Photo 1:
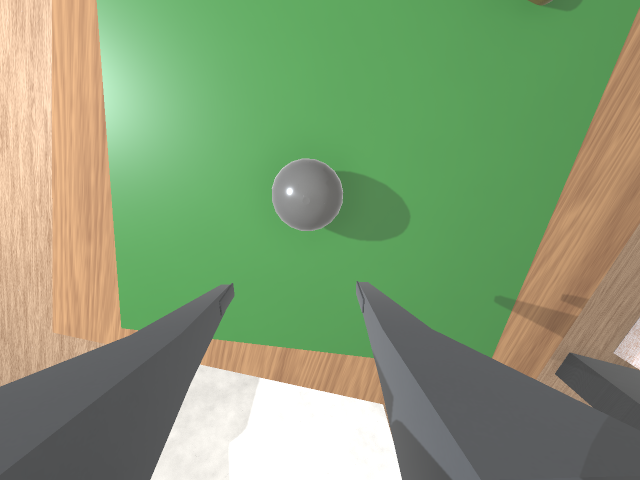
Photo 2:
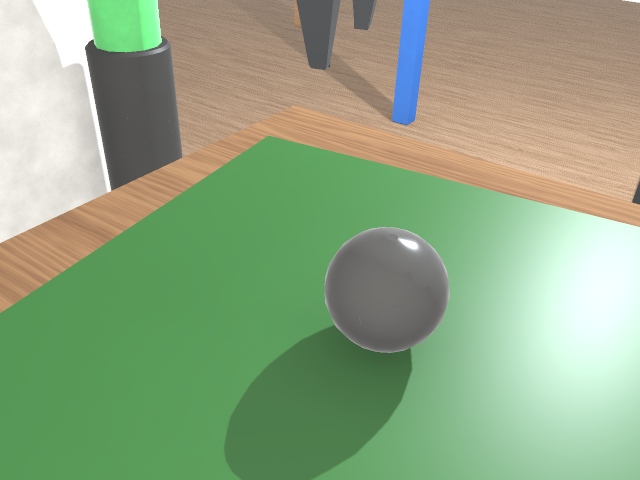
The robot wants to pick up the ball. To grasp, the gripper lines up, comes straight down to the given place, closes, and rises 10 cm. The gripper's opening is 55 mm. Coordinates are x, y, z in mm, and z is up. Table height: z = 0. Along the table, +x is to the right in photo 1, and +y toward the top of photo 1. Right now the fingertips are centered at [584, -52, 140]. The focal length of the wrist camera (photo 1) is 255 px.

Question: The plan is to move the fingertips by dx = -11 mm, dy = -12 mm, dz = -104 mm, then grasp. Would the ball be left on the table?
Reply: Yes

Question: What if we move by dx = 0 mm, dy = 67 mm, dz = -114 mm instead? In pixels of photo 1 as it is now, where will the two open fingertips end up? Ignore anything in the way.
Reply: [269, 146] and [337, 145]

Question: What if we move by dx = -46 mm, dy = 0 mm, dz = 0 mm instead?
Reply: [130, 290] and [254, 288]

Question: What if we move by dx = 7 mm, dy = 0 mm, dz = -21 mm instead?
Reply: [259, 270] and [363, 269]

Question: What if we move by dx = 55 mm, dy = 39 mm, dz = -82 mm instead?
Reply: [340, 185] and [417, 184]

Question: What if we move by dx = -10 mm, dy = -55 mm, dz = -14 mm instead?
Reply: [232, 365] and [329, 363]

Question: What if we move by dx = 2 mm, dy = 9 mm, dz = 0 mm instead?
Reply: [237, 271] and [362, 269]

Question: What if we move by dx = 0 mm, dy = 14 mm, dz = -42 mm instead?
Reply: [253, 234] and [346, 232]

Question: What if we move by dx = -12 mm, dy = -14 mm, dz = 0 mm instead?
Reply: [211, 316] and [330, 314]
